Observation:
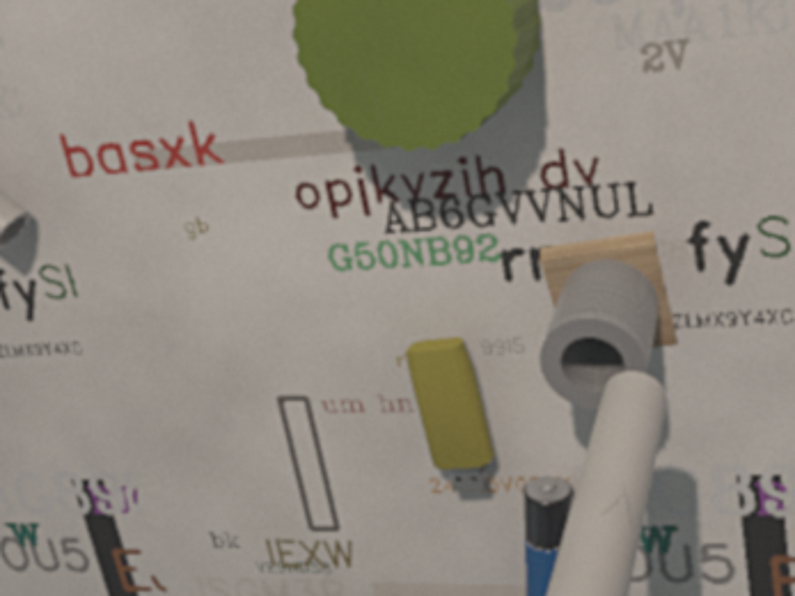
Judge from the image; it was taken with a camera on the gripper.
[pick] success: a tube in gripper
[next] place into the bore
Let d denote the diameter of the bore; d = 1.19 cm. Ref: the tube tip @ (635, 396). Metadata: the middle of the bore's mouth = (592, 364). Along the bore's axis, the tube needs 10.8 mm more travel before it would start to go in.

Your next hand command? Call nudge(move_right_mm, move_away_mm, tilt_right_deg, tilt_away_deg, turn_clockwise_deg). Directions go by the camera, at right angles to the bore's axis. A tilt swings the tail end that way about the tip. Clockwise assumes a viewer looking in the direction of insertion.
nudge(-8.6, 3.3, 1, -5, 0)

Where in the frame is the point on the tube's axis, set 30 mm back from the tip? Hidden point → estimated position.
(604, 527)

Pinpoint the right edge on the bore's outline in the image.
(624, 372)

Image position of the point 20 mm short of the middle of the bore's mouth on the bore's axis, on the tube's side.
(574, 431)

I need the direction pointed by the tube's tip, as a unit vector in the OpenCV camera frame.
[0.23, -0.52, 0.83]

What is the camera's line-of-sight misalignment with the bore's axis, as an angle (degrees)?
35°

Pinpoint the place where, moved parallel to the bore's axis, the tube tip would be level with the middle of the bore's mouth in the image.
(642, 361)

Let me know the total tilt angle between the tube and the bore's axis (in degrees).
5°
